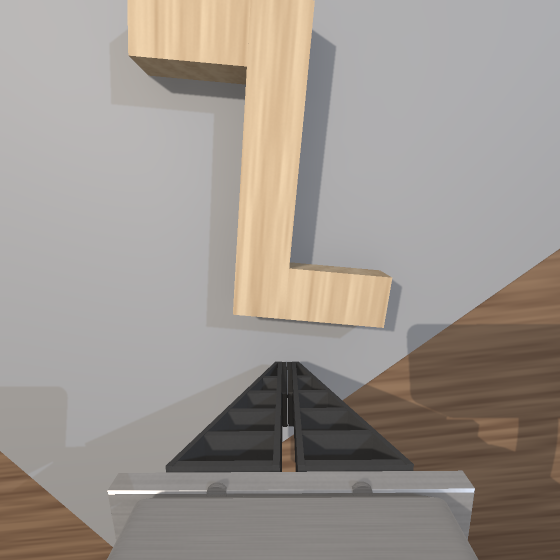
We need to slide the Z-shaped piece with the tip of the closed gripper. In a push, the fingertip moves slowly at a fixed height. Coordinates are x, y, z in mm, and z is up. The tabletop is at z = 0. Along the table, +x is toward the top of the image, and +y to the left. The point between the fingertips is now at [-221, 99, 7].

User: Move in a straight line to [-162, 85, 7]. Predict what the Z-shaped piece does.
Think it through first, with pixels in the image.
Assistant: The push goes from [287, 376] to [322, 251].
In the image, it goes mostly up.
The center of mass is at [270, 176].
The push's line passes right of the center of mass.
Pushing up, right of the center of mass, turns it counterclockwise.
Answer: It slides, and turns counterclockwise by about 10° (seen from above).

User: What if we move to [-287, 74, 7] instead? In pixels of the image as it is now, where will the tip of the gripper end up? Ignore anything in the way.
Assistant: [335, 494]

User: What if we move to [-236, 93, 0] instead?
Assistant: [300, 397]

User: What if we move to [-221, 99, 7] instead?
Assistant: [287, 376]

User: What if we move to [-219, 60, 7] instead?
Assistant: [372, 374]
